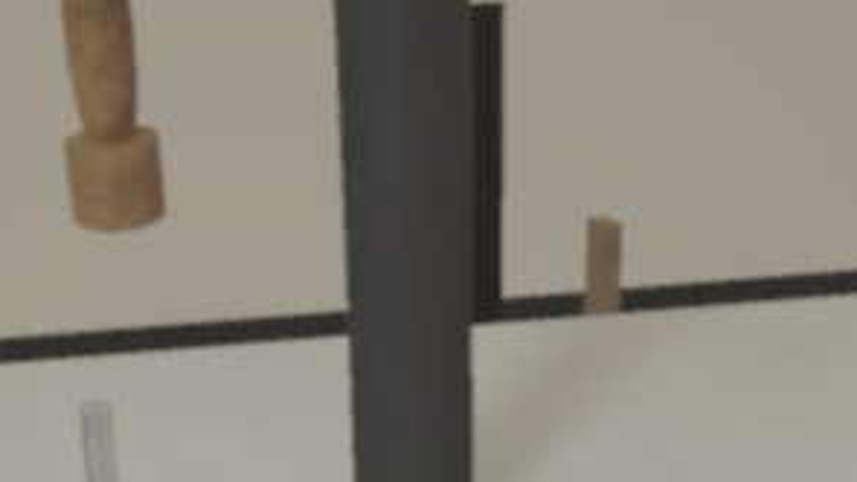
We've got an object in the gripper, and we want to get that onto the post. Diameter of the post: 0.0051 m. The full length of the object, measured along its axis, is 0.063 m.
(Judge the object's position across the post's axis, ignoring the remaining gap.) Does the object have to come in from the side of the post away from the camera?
Yes

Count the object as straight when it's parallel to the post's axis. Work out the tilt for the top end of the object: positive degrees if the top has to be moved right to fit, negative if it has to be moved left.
+2°

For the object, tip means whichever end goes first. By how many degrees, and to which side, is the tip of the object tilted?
2° to the right

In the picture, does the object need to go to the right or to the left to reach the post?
It needs to go to the left.

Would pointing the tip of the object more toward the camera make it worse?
No

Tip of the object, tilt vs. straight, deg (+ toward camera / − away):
-10°

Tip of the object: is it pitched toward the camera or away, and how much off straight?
Away, 10°
